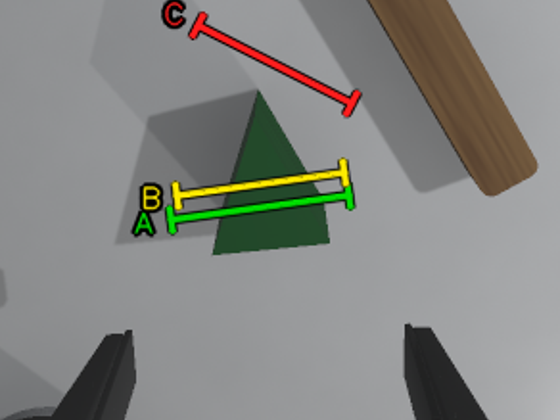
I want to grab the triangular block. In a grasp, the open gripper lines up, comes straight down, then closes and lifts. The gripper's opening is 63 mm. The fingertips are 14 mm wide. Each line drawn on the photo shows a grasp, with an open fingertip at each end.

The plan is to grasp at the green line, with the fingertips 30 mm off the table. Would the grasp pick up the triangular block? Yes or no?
Yes
